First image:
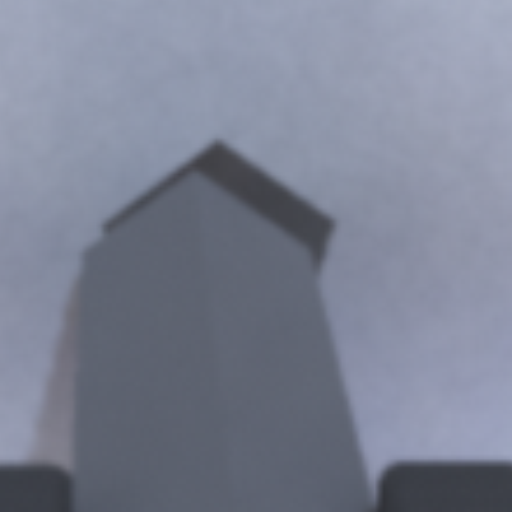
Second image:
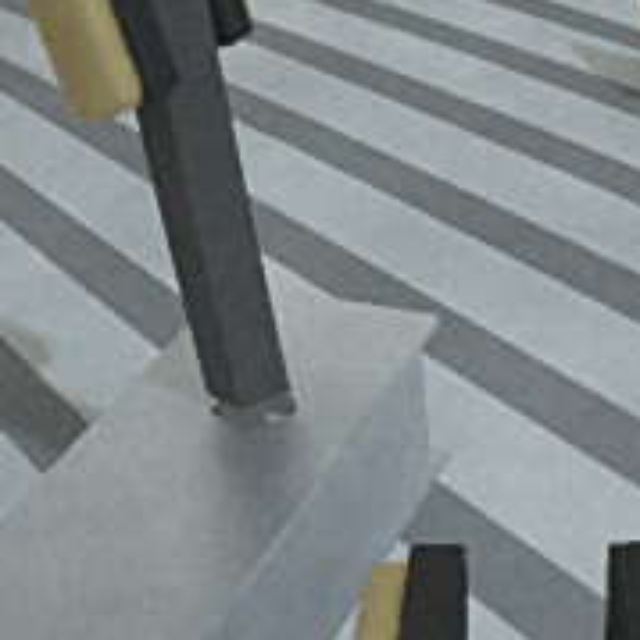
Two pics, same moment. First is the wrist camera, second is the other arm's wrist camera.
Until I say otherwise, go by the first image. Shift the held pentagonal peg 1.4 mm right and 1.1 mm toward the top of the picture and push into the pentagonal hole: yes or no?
No. Swing the held pentagonal peg's tail end 3° toward the top of the picture, pivoting on its tip. Then make that move, and slide it straight in.
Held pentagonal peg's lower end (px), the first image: [195, 286]
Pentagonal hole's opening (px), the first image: [219, 261]
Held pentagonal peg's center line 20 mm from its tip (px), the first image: [204, 377]
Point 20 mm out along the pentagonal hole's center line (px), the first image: [231, 325]
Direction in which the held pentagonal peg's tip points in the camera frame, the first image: [0.05, -0.17, 0.98]
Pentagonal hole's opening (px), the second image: [255, 403]
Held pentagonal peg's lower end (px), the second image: [251, 384]
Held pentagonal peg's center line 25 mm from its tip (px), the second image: [217, 240]
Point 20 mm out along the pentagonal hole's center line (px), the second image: [235, 291]
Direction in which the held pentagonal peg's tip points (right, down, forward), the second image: [0.12, 0.82, 0.56]
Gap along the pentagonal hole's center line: 2.3 mm
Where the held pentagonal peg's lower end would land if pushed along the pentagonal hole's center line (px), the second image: [253, 396]
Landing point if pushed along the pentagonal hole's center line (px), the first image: [194, 279]
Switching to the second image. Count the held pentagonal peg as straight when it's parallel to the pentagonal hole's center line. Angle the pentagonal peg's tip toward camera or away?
away
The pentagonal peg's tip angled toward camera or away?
toward
